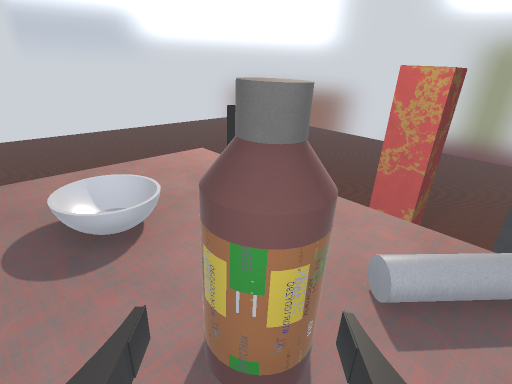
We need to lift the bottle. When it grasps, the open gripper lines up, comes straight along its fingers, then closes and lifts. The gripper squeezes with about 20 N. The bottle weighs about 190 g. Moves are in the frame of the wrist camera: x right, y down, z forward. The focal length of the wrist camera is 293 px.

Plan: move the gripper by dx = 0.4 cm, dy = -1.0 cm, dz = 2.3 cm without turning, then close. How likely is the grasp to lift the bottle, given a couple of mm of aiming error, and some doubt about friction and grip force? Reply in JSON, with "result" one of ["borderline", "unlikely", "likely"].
{"result": "borderline"}

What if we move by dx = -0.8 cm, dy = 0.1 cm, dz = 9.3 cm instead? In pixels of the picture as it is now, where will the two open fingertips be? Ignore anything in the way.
[187, 263] and [289, 266]

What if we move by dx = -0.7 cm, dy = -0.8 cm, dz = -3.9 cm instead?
[55, 362] and [355, 369]

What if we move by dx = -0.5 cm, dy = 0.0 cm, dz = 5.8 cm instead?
[177, 275] and [300, 279]

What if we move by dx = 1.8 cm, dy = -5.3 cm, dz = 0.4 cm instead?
[201, 175] and [384, 182]

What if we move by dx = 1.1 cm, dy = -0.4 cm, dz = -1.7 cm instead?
[165, 333] and [392, 339]

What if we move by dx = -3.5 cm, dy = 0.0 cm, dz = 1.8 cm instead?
[81, 303] and [245, 308]

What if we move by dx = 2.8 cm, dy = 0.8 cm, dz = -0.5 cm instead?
[224, 352] and [423, 357]
